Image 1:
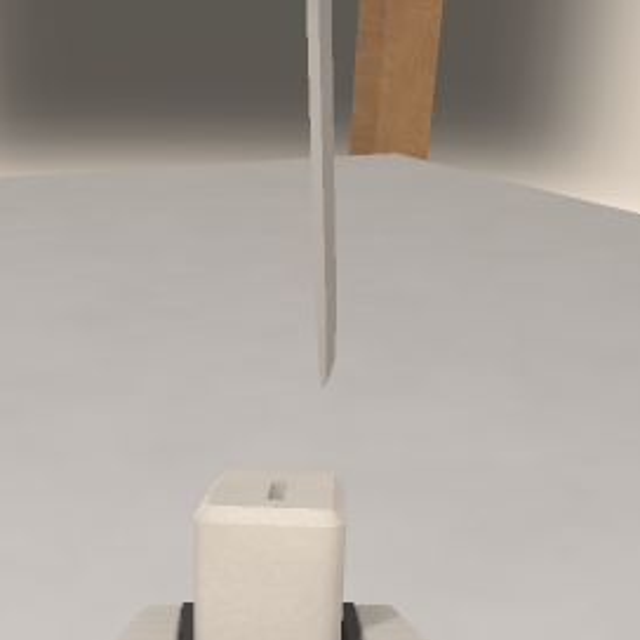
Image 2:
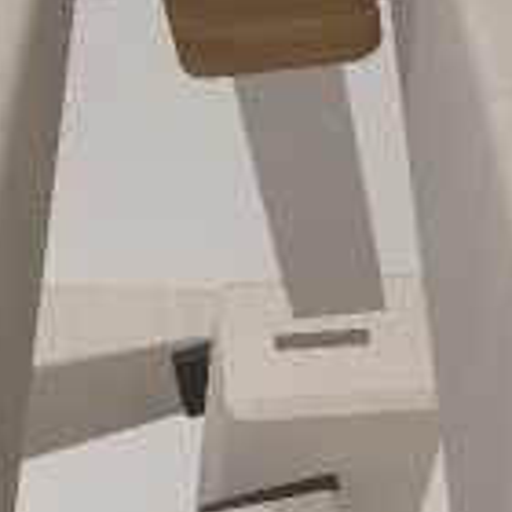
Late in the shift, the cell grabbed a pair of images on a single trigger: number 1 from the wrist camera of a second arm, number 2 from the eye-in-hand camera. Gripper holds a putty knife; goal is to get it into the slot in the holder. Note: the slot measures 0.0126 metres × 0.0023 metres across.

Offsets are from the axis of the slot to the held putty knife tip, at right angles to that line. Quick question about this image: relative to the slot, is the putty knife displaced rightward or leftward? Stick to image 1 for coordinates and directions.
It's displaced rightward.
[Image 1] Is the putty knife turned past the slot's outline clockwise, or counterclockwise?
clockwise
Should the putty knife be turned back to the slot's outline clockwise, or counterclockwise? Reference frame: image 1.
counterclockwise
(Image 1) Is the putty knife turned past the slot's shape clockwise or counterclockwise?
clockwise
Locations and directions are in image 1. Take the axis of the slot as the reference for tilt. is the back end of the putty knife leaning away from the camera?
no
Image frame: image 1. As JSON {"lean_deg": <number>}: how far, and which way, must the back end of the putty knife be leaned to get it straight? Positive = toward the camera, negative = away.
{"lean_deg": -13}
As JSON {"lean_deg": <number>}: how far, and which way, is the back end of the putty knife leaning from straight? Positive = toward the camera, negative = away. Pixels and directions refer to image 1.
{"lean_deg": 13}
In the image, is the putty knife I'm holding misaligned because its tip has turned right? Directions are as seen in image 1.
Yes
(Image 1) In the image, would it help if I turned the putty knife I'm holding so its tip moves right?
No
